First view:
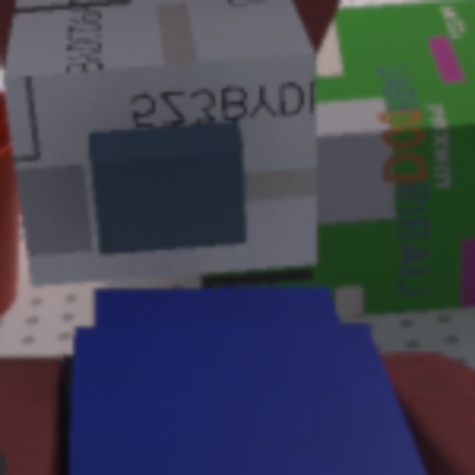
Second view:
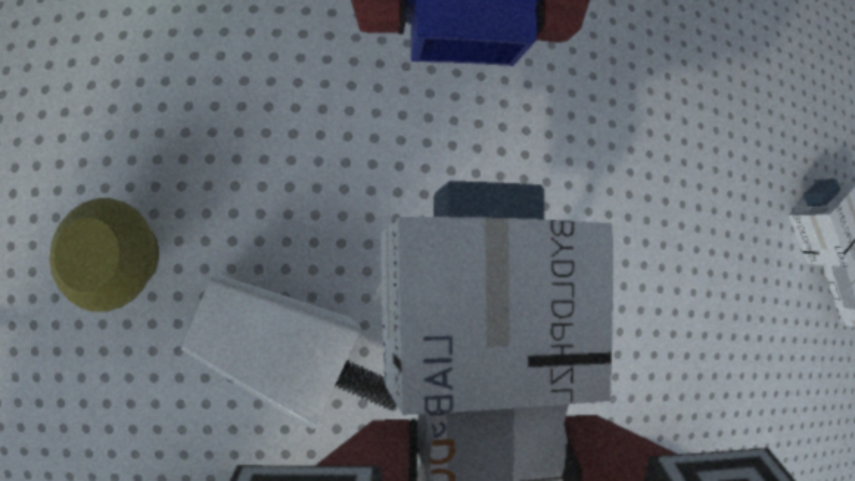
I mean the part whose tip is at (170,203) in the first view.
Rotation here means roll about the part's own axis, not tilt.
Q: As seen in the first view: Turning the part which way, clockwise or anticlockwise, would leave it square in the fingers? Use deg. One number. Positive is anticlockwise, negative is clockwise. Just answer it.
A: -10
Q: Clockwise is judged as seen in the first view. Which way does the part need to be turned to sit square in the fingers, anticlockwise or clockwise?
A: Clockwise
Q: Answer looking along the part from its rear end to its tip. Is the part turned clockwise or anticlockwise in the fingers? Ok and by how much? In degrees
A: 10° clockwise
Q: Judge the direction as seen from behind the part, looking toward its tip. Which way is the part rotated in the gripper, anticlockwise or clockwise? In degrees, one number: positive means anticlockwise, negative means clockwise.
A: -10
